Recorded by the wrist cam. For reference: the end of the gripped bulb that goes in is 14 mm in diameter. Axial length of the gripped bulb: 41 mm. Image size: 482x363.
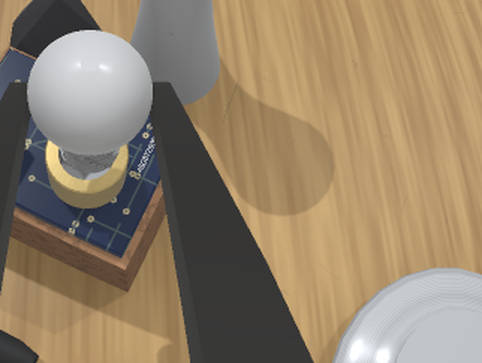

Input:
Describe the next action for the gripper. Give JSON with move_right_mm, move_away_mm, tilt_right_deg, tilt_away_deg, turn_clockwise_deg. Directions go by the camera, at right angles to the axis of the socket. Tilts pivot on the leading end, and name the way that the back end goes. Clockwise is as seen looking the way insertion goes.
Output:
{"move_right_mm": -0.8, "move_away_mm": 3.8, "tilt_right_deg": 0, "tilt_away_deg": 0, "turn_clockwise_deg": 0}

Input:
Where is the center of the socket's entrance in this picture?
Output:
(86, 153)

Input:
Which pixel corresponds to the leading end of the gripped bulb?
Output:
(90, 146)

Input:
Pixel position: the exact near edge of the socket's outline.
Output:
(86, 179)

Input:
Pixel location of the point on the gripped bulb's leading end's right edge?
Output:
(118, 146)

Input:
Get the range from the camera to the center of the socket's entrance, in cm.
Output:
16.1 cm

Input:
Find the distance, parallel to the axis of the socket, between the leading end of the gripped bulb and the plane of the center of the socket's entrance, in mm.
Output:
14.4 mm

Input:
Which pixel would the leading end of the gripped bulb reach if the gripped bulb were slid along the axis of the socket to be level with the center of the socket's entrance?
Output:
(90, 166)
